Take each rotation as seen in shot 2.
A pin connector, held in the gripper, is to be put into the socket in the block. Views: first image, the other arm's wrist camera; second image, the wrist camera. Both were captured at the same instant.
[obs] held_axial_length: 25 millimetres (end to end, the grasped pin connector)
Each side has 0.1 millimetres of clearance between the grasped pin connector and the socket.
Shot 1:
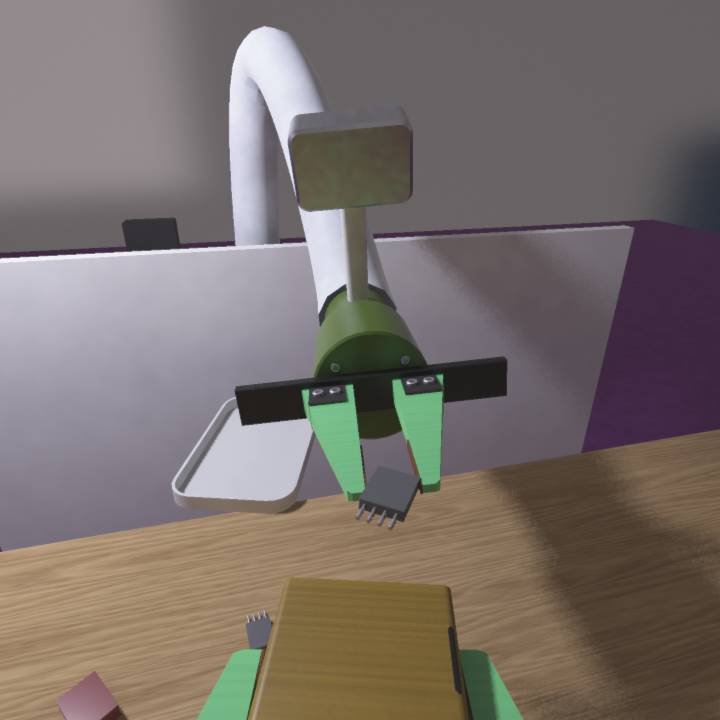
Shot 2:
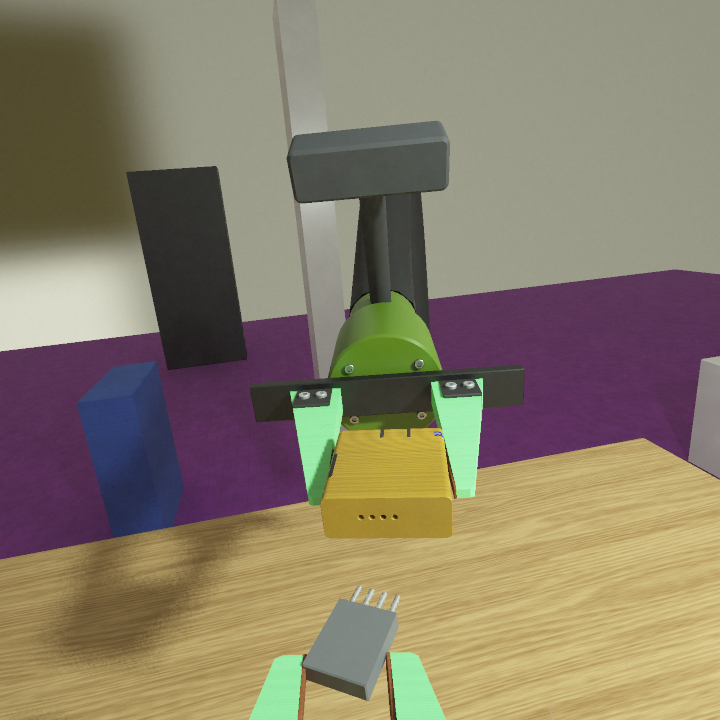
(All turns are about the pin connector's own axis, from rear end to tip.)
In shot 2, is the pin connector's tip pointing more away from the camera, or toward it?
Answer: Away
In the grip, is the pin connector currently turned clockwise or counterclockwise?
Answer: Counterclockwise
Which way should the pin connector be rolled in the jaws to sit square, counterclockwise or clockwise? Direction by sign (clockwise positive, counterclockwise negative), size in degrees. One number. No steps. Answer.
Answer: 8
